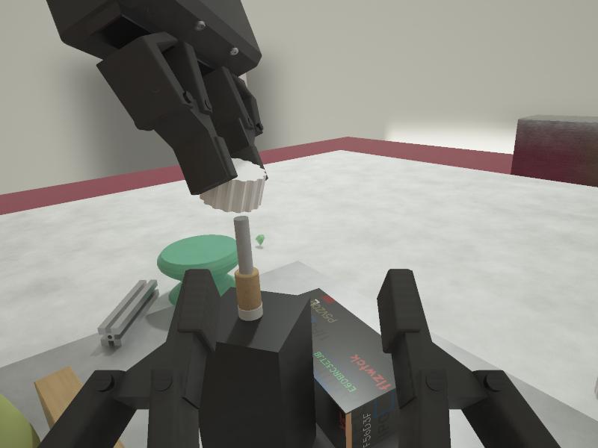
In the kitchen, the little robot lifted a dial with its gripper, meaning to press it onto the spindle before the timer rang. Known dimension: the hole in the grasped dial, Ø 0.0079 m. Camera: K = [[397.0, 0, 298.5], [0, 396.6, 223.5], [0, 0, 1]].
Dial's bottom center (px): (230, 198)
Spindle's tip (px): (241, 218)
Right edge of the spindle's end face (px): (248, 217)
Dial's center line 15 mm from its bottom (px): (234, 171)
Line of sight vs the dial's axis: 65°
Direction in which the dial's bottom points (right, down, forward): [-0.21, 0.87, 0.44]
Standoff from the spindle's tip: 10.2 mm
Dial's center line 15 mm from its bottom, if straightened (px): (227, 169)
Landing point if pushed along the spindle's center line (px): (232, 218)
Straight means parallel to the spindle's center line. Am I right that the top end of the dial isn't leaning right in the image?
No
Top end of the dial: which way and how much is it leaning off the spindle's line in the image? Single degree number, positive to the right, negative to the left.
13°
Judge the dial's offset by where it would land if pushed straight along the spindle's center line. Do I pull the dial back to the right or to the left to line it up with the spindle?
right
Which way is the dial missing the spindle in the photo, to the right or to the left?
It's missing it to the left.
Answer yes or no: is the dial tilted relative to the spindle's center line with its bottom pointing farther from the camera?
Yes
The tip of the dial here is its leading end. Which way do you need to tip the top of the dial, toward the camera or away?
away
